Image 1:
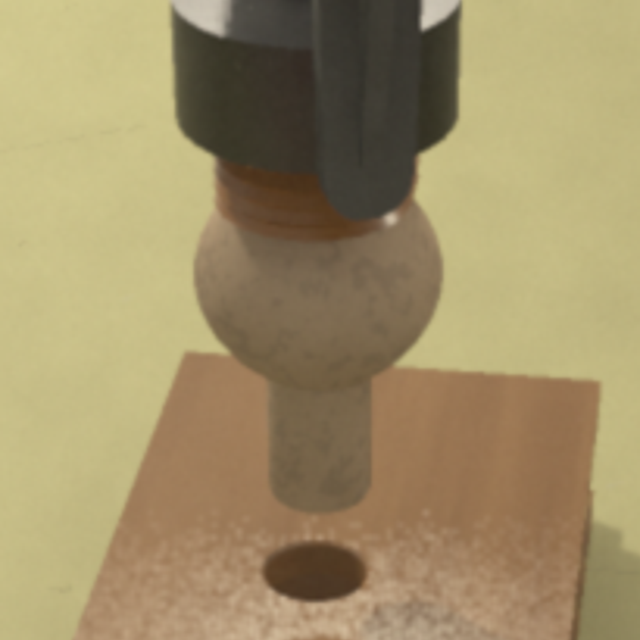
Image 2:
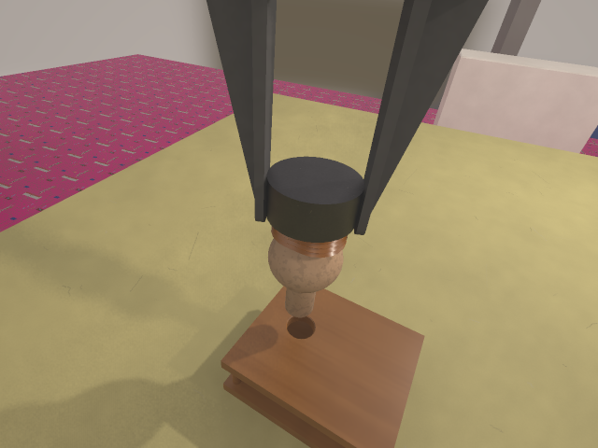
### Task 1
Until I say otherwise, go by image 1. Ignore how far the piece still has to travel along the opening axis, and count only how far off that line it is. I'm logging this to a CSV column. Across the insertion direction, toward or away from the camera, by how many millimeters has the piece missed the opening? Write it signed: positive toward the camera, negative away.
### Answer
2.4
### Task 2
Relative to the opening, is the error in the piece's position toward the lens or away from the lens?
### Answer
Toward the lens
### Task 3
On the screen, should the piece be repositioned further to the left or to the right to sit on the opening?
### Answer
It should be repositioned further to the left.
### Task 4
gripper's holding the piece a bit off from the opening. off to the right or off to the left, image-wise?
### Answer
to the right
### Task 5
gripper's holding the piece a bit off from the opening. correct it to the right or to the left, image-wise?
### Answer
to the left
